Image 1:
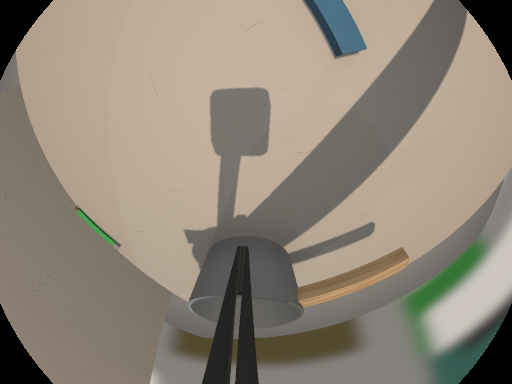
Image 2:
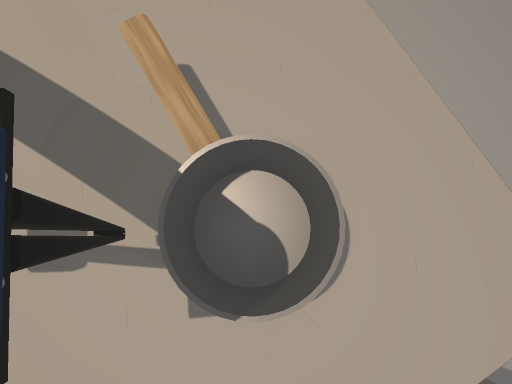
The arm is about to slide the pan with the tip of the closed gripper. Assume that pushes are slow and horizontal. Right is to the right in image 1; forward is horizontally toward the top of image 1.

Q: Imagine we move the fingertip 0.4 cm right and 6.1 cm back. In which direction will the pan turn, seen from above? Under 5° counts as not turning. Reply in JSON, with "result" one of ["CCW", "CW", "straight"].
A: {"result": "straight"}

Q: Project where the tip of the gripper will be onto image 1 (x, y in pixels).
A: (250, 287)

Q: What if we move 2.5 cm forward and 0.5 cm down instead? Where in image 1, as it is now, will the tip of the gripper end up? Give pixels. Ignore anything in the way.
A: (241, 215)

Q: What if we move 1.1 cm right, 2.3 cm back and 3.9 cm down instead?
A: (259, 231)
